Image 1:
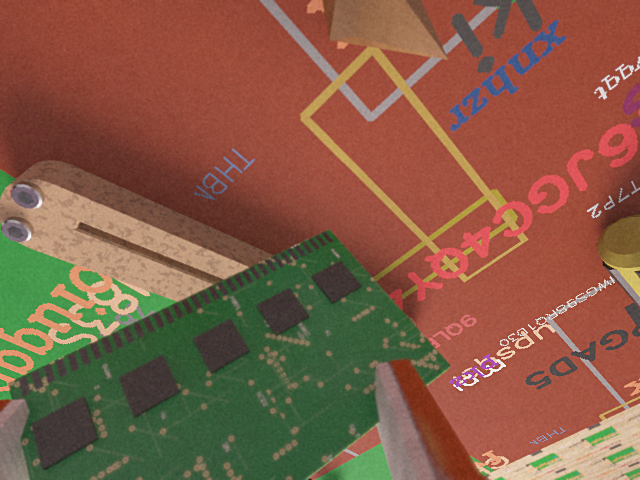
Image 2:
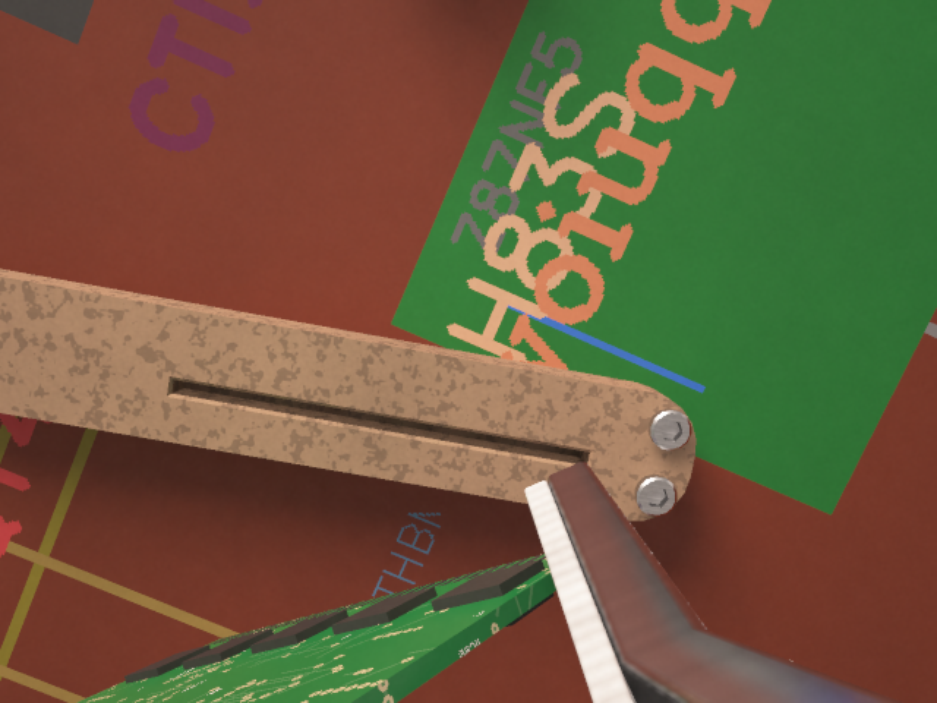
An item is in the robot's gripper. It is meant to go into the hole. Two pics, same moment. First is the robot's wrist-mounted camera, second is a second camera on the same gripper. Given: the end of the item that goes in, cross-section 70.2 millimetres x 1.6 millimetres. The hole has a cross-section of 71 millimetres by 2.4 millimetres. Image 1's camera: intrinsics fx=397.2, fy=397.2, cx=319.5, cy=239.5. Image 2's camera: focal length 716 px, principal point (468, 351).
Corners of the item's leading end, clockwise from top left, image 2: (226, 637), (594, 540), (599, 555), (229, 647)
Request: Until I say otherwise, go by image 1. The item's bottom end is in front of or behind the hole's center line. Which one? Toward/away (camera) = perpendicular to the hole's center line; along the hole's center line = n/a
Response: In front
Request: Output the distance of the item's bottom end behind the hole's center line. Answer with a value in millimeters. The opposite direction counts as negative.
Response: -18.4
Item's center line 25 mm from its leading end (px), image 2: (218, 684)
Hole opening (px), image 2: (382, 423)
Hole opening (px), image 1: (204, 276)
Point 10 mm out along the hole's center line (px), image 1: (199, 299)
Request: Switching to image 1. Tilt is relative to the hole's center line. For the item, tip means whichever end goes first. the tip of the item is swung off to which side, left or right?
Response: left
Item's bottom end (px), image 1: (196, 294)
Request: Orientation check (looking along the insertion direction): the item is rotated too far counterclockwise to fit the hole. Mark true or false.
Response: True
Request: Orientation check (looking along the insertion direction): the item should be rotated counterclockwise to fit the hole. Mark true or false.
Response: False
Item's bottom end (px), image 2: (377, 603)
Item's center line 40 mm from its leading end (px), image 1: (297, 470)
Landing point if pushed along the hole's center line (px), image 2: (396, 528)
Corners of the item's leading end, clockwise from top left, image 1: (16, 378), (324, 230), (323, 234), (21, 381)
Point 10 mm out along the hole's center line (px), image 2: (375, 437)
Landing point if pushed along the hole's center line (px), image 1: (213, 225)
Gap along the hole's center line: 27.6 mm
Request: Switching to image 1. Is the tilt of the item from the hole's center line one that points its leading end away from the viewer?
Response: No
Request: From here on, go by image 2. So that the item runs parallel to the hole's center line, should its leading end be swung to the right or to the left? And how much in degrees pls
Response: Left, 33°
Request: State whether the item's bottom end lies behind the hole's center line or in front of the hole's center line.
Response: Behind
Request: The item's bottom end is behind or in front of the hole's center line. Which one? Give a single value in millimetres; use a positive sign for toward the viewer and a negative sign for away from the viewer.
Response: -16.5
